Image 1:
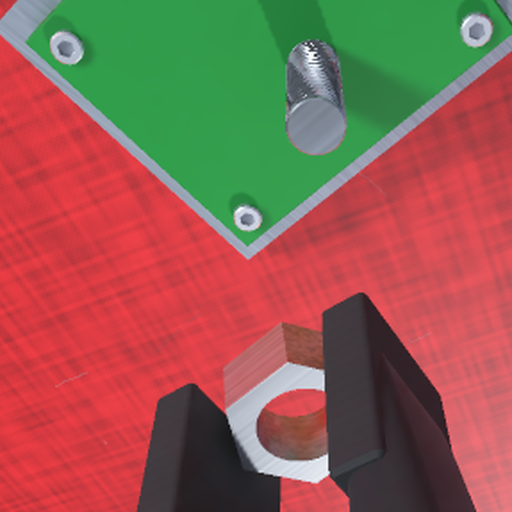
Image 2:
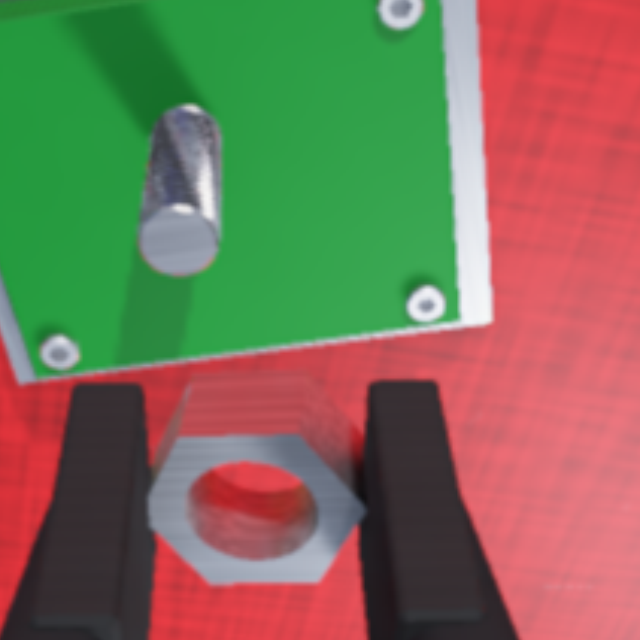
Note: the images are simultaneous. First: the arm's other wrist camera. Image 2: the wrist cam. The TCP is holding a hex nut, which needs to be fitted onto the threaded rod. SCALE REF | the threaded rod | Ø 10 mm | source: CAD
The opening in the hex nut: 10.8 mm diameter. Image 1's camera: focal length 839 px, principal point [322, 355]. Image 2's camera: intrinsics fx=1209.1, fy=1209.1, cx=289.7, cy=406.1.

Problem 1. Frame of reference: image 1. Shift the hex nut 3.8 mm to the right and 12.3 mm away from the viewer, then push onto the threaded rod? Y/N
No. That move goes the wrong way. Tilt the hex nut's tail end 5° to the left and 3° away from the viewer, pivoting on its leading end. Shift the hex nut 3.8 mm to the right and 12.3 mm toward the viewer. Then guide it straight on.
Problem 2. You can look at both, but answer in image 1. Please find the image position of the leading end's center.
[295, 382]
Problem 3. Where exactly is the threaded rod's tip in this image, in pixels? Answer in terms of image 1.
[316, 127]
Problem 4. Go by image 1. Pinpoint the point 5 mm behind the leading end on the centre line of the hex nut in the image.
[299, 407]
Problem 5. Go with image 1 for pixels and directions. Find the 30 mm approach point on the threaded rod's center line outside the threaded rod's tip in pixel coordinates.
[321, 222]
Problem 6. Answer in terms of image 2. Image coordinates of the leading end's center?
[262, 444]
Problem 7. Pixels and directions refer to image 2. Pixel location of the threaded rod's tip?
[178, 243]
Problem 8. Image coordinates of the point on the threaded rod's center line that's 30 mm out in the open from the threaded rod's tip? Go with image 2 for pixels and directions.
[164, 396]
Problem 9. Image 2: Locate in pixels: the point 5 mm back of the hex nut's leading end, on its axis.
[256, 483]
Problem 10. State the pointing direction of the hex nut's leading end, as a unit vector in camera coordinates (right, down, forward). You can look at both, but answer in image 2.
[0.08, -0.62, 0.78]
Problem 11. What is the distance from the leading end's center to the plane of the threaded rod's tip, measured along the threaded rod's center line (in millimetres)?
47.6 mm
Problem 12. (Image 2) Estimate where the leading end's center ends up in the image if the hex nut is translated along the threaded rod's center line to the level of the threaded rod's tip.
[258, 179]
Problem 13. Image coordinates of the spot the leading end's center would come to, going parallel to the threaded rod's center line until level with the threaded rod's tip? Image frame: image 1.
[294, 198]
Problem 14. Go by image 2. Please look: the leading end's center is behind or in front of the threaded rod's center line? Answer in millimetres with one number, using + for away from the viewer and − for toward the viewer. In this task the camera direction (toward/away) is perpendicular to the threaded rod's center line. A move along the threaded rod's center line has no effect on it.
-9.0
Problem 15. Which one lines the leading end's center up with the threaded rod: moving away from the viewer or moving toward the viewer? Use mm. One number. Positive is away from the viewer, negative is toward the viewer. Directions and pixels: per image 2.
9.0
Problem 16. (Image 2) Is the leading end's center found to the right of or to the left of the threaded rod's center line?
right
